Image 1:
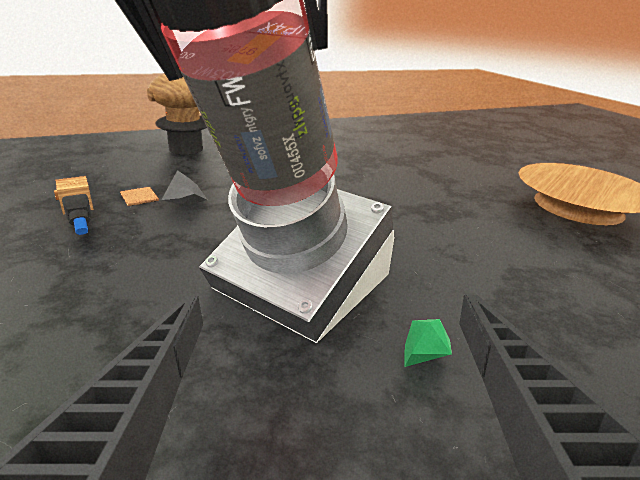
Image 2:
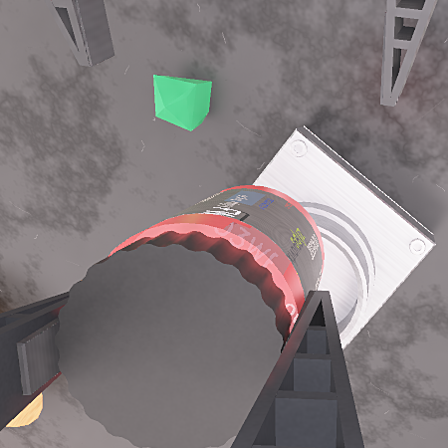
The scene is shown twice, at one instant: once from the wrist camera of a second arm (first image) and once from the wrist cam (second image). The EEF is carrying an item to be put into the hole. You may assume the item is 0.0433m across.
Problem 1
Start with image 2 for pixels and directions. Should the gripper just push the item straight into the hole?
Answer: Not yet. Move the item 7.3 mm to the right and 20.7 mm toward the bottom of the picture. Then guide it straight in.
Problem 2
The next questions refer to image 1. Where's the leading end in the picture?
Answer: (286, 171)
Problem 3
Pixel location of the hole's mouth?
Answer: (280, 187)
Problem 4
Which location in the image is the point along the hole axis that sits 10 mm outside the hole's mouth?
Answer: (275, 171)
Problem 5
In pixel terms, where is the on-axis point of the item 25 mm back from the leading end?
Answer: (269, 120)
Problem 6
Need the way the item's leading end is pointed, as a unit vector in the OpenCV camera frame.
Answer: [0.20, 0.64, 0.74]
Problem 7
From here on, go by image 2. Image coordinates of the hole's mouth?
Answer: (294, 293)
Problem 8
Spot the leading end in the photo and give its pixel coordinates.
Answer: (255, 253)
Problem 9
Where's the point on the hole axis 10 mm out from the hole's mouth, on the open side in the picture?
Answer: (289, 302)
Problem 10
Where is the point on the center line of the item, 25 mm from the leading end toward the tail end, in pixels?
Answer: (237, 274)
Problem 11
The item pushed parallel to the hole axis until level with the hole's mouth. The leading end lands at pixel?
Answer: (270, 237)
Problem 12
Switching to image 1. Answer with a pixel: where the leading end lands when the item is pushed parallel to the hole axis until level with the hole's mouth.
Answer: (299, 213)
